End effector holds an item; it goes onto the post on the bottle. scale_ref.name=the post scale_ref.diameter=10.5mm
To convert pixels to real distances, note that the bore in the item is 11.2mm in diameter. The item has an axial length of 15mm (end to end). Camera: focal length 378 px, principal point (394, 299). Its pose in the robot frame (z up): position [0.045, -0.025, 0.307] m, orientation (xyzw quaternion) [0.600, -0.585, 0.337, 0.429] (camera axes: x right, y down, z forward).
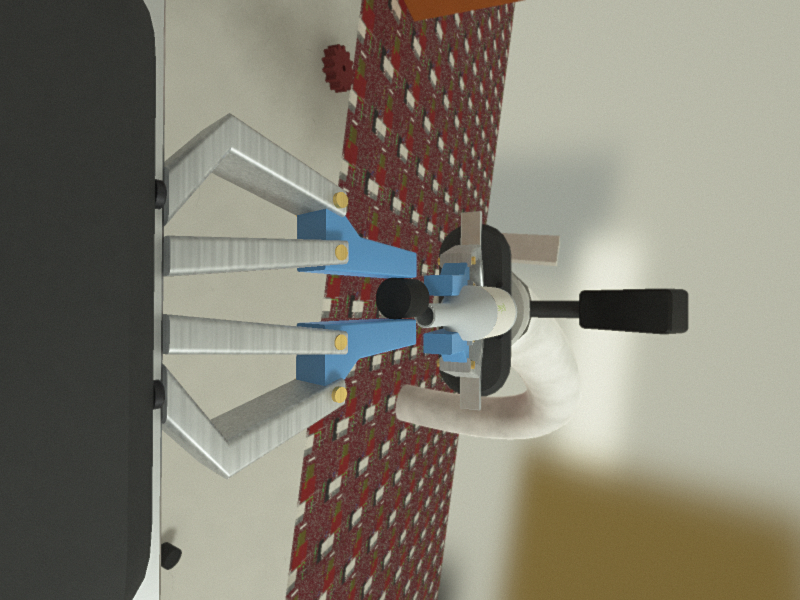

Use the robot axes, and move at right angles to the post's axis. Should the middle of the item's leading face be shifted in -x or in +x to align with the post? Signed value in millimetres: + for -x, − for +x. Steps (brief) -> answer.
Move down in the image ≈ 7.4 mm, along [-0.99, 0.06, 0.15]
Move away from the camera ≈ -0.2 mm, along [-0.16, -0.16, -0.97]
x: 7.4 × -0.99 + -0.2 × -0.16 = -7.3 mm
So: 7.3
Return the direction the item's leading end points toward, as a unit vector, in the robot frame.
[-0.02, -0.99, 0.15]
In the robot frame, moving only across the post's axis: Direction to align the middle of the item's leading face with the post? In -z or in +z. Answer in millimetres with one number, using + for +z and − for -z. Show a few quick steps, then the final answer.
Move down in the image ≈ 7.4 mm, along [-0.99, 0.06, 0.15]
Move away from the camera ≈ -0.2 mm, along [-0.16, -0.16, -0.97]
z: 7.4 × 0.15 + -0.2 × -0.97 = 1.3 mm
So: 1.3
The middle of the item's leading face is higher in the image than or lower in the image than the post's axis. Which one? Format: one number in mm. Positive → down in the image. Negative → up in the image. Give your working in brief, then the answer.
Leading end at (412, 298), post at (424, 315)
Gap along the axis ≈ 9.3 mm
Pushed straight on, it lands at (424, 298)
Its miss has a component of 17.5 px up in the image
Scale that way ≈ 2.34 px/mm
Offset = 17.5 / 2.34 = 7.5 mm
So: -7.5
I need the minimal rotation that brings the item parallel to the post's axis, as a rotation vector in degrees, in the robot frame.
[-1, 0, -1]
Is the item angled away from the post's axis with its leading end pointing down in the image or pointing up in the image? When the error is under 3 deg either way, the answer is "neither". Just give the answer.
neither
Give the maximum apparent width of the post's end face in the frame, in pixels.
25 px
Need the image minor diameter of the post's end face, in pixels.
21 px
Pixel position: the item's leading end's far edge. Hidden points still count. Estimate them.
(396, 298)
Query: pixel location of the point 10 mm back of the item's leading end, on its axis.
(399, 298)
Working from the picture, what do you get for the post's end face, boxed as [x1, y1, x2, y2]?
[414, 303, 435, 327]
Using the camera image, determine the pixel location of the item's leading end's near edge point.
(429, 297)
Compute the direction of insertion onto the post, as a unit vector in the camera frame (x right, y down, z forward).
[0.55, 0.01, 0.83]
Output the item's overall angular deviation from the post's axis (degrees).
1 deg
